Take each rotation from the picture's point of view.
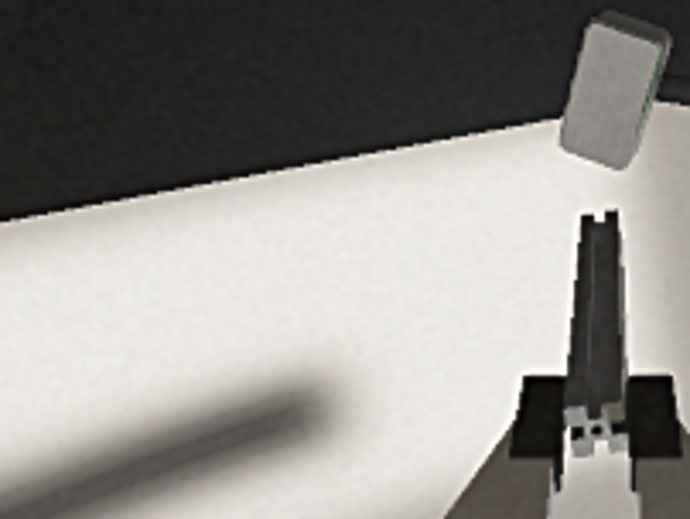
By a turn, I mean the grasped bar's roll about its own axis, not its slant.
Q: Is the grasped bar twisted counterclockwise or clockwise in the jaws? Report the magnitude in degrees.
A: 9° counterclockwise
